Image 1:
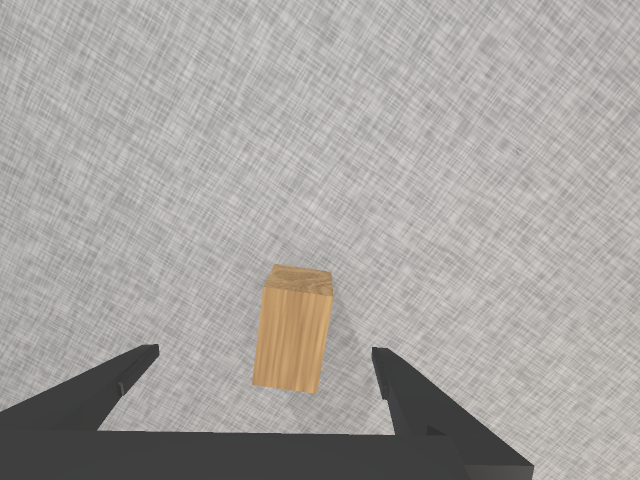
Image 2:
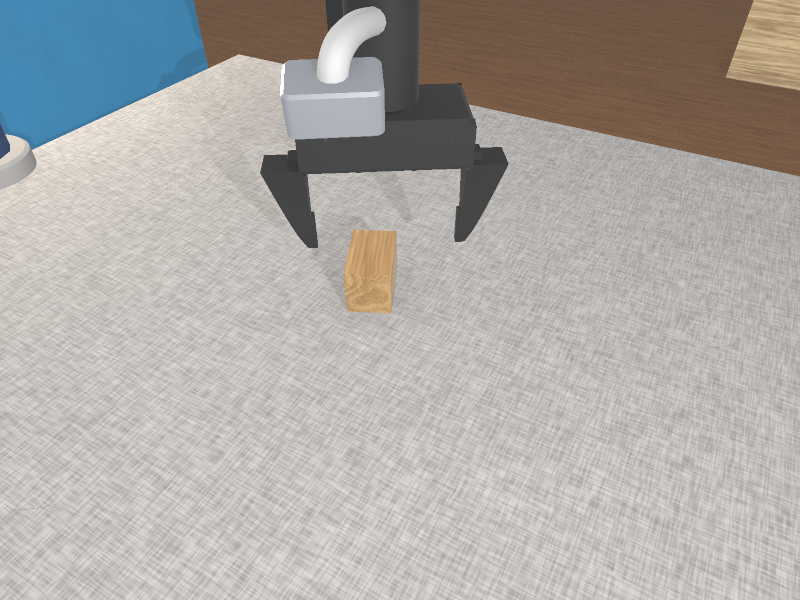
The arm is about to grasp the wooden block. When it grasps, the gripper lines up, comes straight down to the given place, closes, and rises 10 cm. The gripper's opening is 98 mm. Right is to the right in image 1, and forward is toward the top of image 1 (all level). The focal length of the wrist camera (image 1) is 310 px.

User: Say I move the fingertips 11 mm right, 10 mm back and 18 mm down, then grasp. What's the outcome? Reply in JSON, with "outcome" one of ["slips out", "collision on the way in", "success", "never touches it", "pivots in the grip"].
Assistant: {"outcome": "success"}
